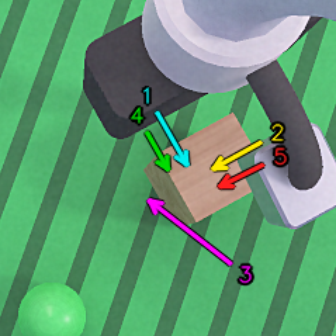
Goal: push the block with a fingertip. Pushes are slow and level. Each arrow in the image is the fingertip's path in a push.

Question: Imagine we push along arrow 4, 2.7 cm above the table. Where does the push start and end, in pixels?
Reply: From (147, 133) to (167, 169)

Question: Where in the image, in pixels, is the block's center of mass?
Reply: (202, 174)

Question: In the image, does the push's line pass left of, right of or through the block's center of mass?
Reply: Left of it

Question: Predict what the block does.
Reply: It slides, and turns counterclockwise by about 10° (seen from above).
